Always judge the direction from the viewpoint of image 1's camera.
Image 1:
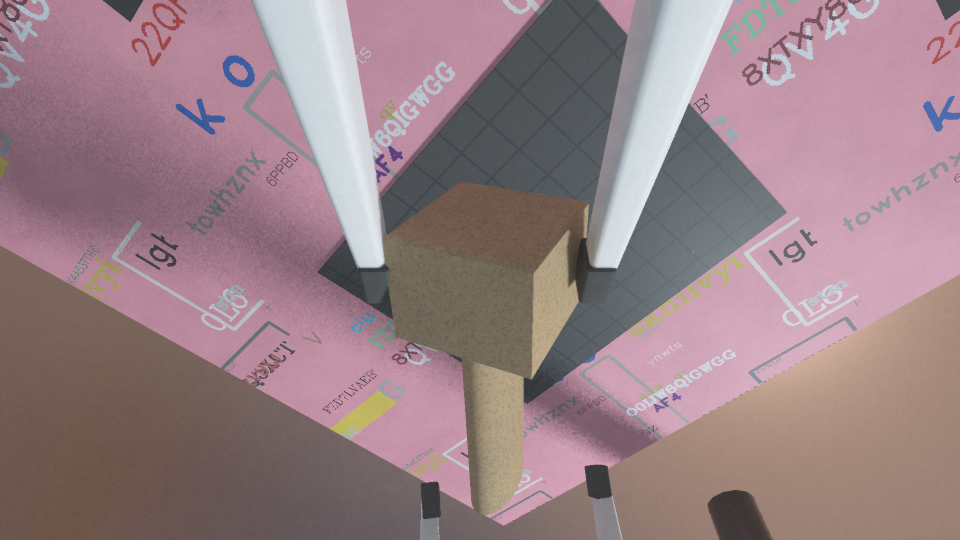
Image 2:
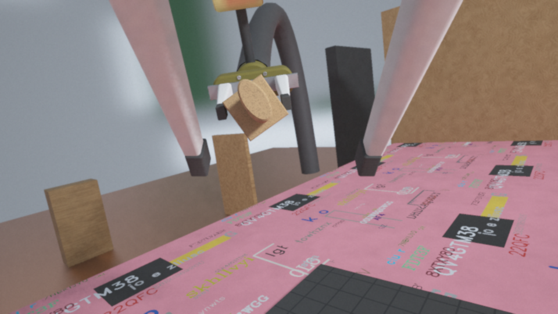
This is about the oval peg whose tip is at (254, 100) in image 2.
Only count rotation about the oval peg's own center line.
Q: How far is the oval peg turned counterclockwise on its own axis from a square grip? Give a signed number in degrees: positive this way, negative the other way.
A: -27
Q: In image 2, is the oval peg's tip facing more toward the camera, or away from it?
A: Toward
